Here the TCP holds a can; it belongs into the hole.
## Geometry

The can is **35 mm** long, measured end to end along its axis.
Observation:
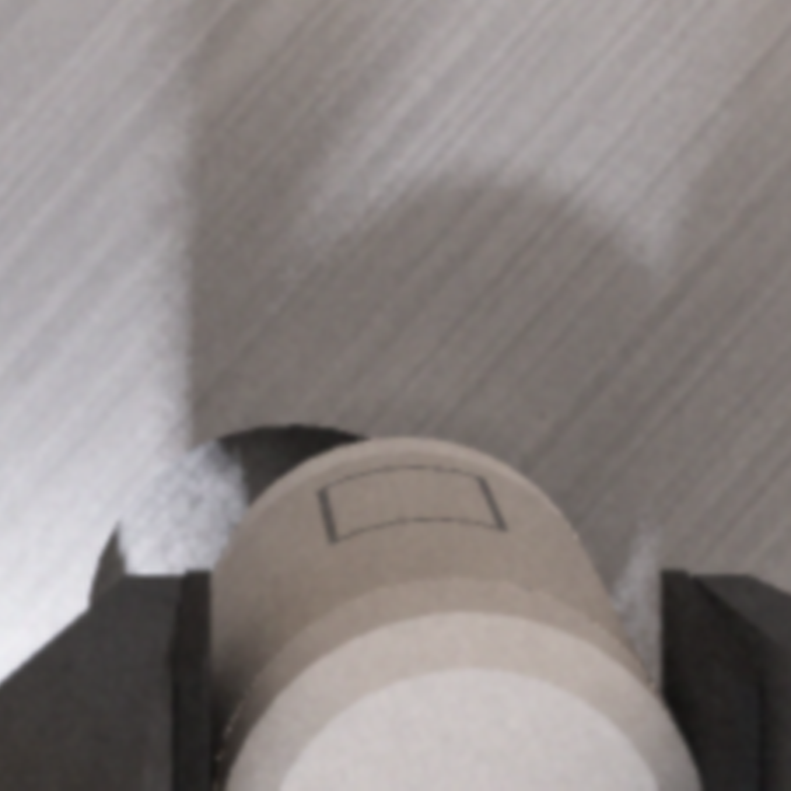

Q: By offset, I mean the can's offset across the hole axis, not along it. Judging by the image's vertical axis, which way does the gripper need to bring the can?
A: Down

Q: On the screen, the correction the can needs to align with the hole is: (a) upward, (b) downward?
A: (b) downward

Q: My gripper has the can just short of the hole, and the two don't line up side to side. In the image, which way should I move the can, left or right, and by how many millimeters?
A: Left, 6.2 mm

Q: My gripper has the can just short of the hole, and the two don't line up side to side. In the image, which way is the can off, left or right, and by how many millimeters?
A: Right, 6.2 mm

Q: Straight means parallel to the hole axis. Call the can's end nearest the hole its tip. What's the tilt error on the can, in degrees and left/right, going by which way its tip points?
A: 2° left

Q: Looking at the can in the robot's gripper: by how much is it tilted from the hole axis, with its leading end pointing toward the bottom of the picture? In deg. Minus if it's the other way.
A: -5

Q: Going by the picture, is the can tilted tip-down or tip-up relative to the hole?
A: tip-up

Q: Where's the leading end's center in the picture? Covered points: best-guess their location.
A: (397, 622)

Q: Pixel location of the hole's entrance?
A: (292, 632)

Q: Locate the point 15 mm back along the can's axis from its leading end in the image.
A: (423, 715)

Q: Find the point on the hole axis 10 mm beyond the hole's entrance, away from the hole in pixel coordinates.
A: (295, 675)

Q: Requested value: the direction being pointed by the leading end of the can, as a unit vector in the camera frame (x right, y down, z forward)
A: [-0.04, -0.09, 1.00]

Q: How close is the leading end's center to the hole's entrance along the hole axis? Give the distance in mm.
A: Unclear when looking along the axis: probably 0 to 10 mm. A side view would help.

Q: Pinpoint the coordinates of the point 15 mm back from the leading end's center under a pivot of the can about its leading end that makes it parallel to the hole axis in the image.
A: (412, 689)

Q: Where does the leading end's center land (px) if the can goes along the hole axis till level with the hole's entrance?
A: (395, 613)

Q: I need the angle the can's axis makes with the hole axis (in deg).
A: 6°
